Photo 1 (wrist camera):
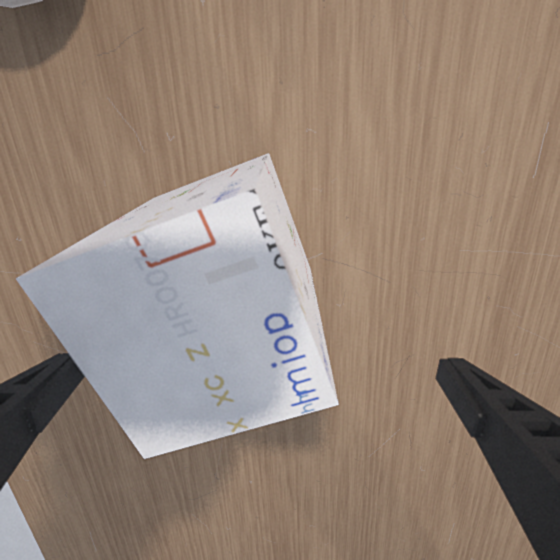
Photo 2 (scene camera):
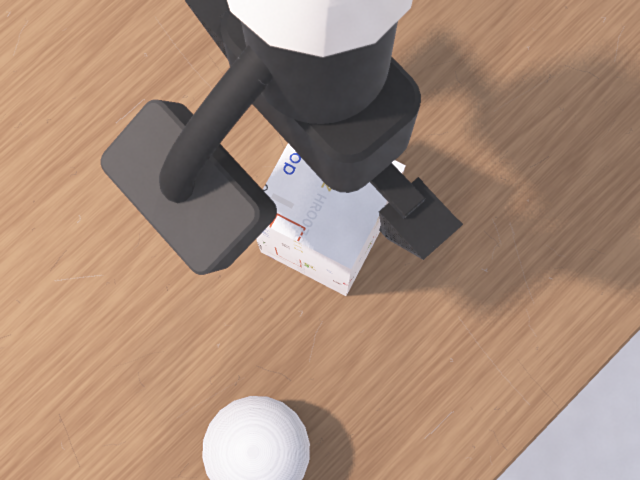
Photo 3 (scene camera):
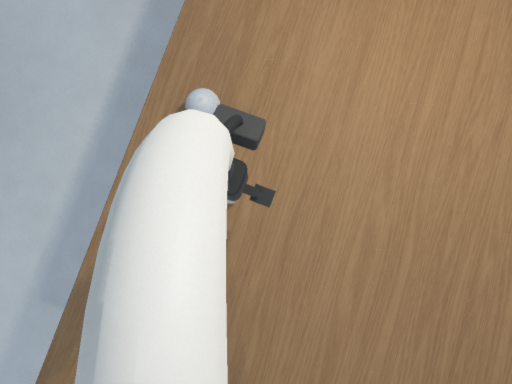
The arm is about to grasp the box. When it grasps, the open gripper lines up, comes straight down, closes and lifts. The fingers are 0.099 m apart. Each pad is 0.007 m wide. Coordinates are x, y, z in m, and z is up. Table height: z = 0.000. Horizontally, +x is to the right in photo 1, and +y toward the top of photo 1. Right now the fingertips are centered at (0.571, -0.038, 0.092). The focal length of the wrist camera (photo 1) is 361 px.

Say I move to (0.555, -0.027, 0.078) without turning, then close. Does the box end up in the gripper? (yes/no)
yes
